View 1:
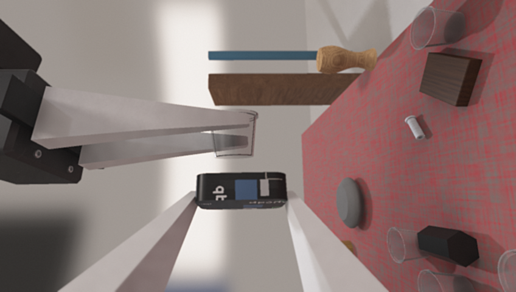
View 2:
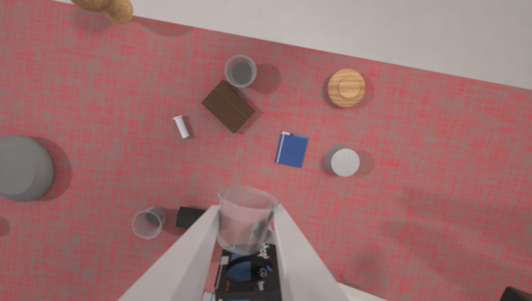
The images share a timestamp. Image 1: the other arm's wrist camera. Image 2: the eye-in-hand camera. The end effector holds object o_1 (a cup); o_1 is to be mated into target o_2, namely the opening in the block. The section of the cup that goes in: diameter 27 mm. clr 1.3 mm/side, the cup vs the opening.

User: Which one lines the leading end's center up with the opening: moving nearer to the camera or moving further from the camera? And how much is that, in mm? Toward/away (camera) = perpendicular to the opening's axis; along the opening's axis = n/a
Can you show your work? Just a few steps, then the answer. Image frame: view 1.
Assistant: View 1: leading end at (234, 157), opening at (236, 180)
View 2: leading end at (239, 242), opening at (249, 267)
Let g be the gap along the axis, d the offset away from view 1's camera, and s the offset to the right in view 1
s ≈ -1.4 mm
In view 1 it looks 16.1 mm out along the axis: 0.97 g - 0.23 d = 16.1
In view 2 it looks -5.7 mm across the axis (right is positive): -1.0 d + 0.02 s = -5.7
Solving: g = 17.9 mm, d = 5.7 mm
Answer: nearer, 5.7 mm

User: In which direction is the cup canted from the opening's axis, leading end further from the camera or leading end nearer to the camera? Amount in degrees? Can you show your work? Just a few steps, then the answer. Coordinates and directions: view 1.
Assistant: Leading end at (234, 157)
10 mm back along its center line: (233, 143)
If it were straight, that would be at (234, 143)
The difference has a component of 1.2 px nearer to the camera
At about 0.51 px/mm, that's 1.2 / 0.51 = 2.4 mm
Its tail end leans asin(2.4 / 10) = 14° that way, so its leading end points further from the camera
Answer: further, 14°
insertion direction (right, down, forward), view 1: [0.03, 0.93, -0.36]
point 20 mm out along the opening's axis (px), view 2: (248, 237)
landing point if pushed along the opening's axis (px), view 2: (240, 269)
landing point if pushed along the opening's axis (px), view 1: (234, 182)

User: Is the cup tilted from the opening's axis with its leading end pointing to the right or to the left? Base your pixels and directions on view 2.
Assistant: left

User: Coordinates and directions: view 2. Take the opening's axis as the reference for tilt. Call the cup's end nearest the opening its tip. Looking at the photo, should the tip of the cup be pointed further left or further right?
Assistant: It should be pointed further right.
